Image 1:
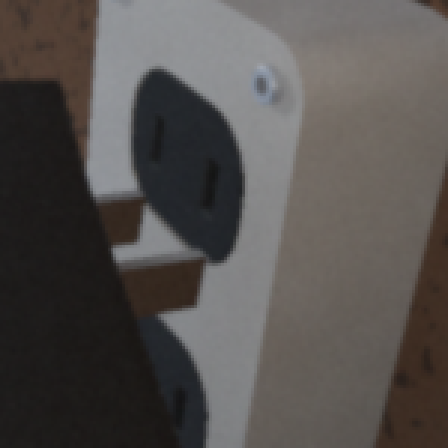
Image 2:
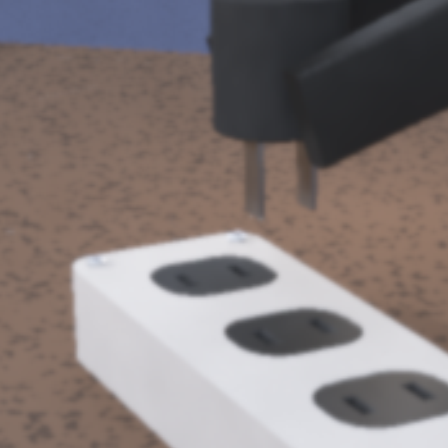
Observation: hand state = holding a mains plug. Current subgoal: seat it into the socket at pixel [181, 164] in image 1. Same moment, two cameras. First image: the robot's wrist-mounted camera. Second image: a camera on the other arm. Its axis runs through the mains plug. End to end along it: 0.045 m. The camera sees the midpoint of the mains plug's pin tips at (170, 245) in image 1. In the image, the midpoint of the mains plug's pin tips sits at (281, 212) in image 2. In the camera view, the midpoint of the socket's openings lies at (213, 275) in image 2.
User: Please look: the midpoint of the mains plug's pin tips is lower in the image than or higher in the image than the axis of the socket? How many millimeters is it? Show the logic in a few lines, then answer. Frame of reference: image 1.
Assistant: Tip at (170, 245), socket at (181, 164)
Gap along the axis ≈ 11.3 mm
Pushed straight in, it lands at (258, 227)
Its miss has a component of 76.3 px toward the bottom of the picture
Scale that way ≈ 8.39 px/mm
Offset = 76.3 / 8.39 = 9.1 mm
Final answer: 9.1 mm lower
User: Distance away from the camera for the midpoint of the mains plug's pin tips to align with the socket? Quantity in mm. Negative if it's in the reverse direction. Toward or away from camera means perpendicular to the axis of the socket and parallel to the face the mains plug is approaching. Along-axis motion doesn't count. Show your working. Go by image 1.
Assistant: Image 1: tip at (170, 245), socket at (181, 164)
Image 2: tip at (281, 212), socket at (213, 275)
Let g be the gap along the axis, d the offset away from image 1's camera, and s the offset downward in image 1
s ≈ 9.1 mm
In image 1 it looks 2.8 mm out along the axis: 0.87 g + 0.49 d - 0.02 s = 2.8
In image 2 it looks 13.3 mm out along the axis: 0.94 g - 0.31 d - 0.17 s = 13.3
Solving: g = 11.2 mm, d = -13.8 mm
Final answer: +13.8
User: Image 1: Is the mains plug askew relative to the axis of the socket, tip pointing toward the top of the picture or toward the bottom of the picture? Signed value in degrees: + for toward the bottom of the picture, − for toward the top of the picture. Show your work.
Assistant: Tip at (170, 245)
10 mm back along its center line: (88, 258)
If it were straight, that would be at (87, 262)
The difference has a component of 3.9 px toward the top of the picture
At about 9.52 px/mm, that's 3.9 / 9.52 = 0.4 mm
Its rear end leans asin(0.4 / 10) = 2° that way, so its tip points toward the bottom of the picture
Final answer: +2
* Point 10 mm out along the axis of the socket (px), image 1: (110, 176)
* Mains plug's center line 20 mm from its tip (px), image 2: (280, 118)
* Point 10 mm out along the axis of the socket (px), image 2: (213, 230)
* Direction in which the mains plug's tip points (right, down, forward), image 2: [0.02, 0.88, 0.47]
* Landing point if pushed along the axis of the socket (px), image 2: (280, 262)
